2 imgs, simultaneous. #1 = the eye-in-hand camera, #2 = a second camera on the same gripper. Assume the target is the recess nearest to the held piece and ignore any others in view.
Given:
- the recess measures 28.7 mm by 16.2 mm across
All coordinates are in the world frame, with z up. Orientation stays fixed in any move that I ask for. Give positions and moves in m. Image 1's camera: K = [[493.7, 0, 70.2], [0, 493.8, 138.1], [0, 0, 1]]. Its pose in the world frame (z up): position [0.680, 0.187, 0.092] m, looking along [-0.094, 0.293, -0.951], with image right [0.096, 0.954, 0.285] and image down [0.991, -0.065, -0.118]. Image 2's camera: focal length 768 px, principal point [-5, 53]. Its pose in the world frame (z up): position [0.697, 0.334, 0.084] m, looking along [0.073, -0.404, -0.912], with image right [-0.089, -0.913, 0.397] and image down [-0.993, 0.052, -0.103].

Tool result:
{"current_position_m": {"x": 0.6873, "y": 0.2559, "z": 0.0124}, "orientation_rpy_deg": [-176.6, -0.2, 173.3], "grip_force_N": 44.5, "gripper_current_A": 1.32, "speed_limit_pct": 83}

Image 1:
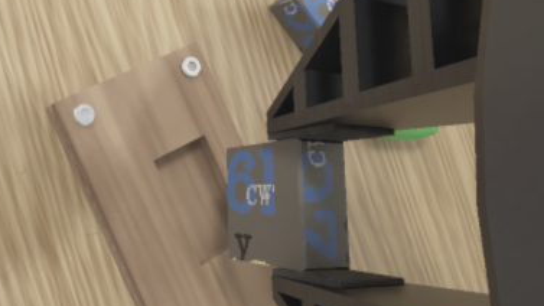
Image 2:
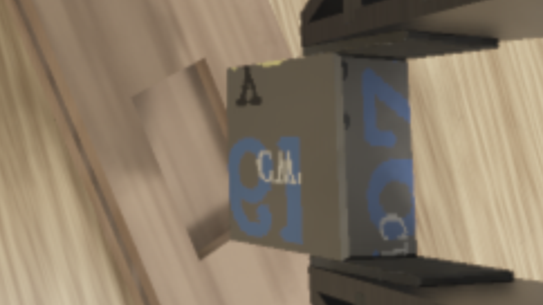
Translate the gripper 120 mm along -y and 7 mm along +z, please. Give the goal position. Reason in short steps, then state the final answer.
Now at {"x": 0.6873, "y": 0.2559, "z": 0.0124}
Move by {"x": 0.0000, "y": -0.1200, "z": 0.0070}
x: 0.6873 + 0.0000 = 0.6873
y: 0.2559 - 0.1200 = 0.1359
z: 0.0124 + 0.0070 = 0.0194
Answer: {"x": 0.6873, "y": 0.1359, "z": 0.0194}
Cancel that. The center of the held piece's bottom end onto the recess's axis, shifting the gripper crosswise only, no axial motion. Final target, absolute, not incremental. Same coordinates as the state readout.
{"x": 0.6862, "y": 0.2540, "z": 0.0124}
